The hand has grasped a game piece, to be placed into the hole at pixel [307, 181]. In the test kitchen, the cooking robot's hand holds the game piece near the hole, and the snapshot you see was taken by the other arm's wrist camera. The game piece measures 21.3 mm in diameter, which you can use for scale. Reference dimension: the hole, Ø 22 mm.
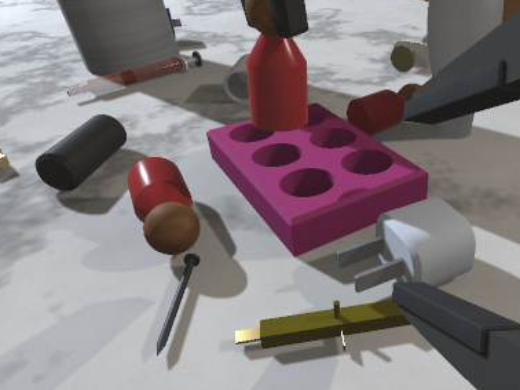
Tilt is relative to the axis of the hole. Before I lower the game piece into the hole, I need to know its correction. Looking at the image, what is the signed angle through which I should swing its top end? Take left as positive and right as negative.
4°
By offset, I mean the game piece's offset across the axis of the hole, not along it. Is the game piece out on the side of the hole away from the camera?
Yes
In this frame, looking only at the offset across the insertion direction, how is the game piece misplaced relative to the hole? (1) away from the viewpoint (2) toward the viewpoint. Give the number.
1
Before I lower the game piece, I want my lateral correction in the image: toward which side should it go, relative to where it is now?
The right.
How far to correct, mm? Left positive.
-7.7 mm
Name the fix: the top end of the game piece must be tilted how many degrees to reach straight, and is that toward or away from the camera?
4 degrees toward the camera
